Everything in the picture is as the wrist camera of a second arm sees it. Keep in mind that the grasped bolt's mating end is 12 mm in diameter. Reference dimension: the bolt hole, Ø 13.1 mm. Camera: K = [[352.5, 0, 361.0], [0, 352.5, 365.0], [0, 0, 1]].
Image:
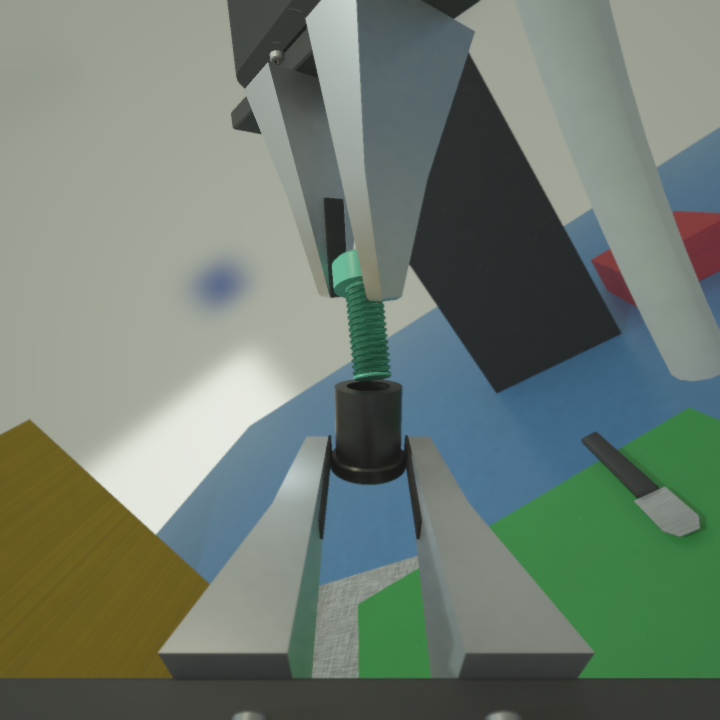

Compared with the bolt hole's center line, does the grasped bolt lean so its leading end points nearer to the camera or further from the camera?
Nearer
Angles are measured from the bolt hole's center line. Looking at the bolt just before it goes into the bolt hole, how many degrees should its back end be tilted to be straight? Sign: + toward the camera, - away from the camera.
+20°
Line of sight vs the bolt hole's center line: 77°
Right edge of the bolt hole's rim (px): [390, 385]
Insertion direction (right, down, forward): [0.00, 0.99, 0.17]
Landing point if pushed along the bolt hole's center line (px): [372, 385]
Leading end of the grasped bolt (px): [372, 378]
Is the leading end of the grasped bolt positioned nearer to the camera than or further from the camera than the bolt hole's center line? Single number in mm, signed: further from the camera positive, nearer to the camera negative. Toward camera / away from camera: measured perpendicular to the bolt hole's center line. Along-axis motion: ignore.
1
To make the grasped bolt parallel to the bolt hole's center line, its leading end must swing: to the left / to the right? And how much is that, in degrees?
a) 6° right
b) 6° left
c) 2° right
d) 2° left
b
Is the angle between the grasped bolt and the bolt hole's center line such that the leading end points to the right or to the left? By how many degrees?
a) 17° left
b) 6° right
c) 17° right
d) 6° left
b
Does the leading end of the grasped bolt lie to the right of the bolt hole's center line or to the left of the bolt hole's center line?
Right
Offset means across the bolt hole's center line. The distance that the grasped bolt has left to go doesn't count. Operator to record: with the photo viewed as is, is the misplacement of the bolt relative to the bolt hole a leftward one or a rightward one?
Rightward
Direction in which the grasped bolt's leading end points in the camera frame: [0.09, 0.98, -0.18]
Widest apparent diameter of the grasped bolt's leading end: 38 px
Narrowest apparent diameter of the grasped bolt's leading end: 5 px
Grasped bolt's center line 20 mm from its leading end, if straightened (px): [372, 310]
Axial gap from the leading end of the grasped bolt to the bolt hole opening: 2 mm
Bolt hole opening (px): [368, 385]
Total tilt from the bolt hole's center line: 21°
